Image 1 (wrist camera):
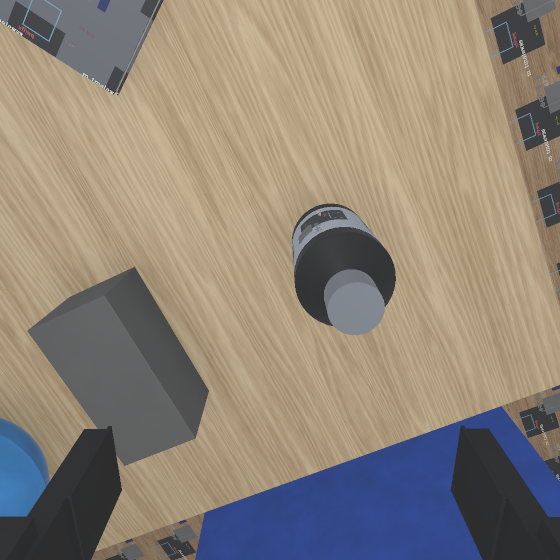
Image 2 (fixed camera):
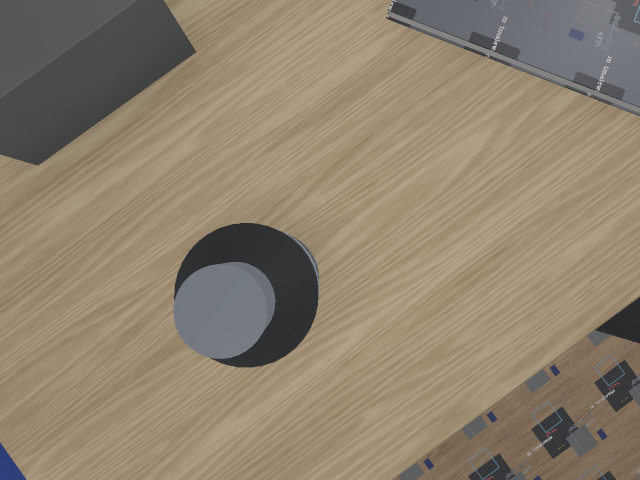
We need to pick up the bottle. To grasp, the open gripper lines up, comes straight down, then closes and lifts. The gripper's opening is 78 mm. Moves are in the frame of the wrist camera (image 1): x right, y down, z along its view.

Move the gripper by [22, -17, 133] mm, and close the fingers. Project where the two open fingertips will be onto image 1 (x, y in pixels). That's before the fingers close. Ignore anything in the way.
[250, 324] and [396, 324]

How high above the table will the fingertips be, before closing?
119 mm

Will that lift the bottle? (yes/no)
no

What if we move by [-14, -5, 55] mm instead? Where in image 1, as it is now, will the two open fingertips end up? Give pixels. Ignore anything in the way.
[134, 382] and [352, 382]

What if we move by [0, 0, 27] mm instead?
[150, 421] and [418, 421]
